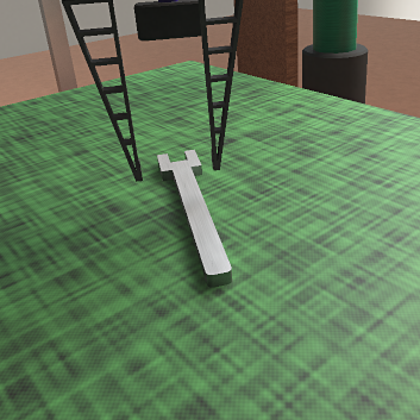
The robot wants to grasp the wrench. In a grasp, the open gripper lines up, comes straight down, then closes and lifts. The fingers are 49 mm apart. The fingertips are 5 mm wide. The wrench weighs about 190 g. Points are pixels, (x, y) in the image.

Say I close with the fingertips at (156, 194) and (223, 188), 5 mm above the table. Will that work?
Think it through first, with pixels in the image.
Way in: clear.
The fingers overlap it by 4 mm from their tips.
Width at the pads: 15 mm
Once gripped, the pads press on it about 10° from head-on.
Weight: about 190 g
Center of mass: (191, 199), 12 mm horizontally from the middle of where it's gripped
The pads can hold that.
Answer: Yes.
